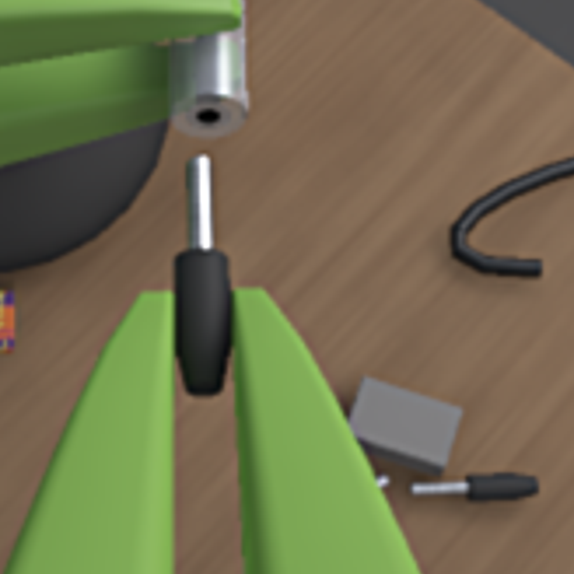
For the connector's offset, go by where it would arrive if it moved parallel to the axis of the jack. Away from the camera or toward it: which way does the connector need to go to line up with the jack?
away

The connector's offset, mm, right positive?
-1.8 mm

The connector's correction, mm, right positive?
1.8 mm

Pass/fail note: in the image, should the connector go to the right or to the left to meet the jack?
To the right
